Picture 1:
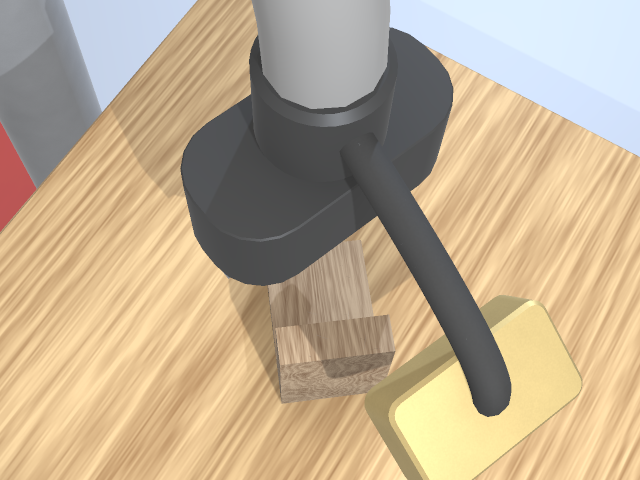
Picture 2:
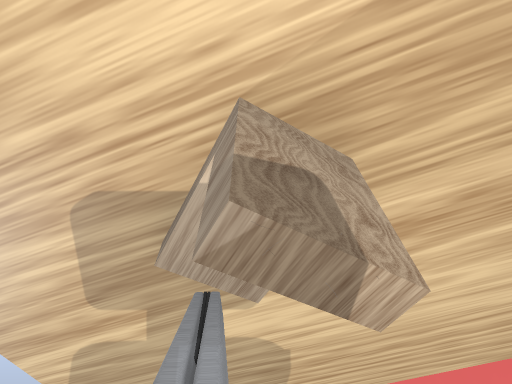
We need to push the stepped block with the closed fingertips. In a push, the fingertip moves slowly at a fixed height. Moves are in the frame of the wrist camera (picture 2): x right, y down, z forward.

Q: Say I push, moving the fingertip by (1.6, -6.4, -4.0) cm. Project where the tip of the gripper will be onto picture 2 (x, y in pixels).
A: (246, 118)

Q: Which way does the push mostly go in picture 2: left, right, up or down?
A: up

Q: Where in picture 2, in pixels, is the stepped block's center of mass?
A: (267, 212)

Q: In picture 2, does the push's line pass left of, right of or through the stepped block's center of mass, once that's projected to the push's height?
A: Left of it

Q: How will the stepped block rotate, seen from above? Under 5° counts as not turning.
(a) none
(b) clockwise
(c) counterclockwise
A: b
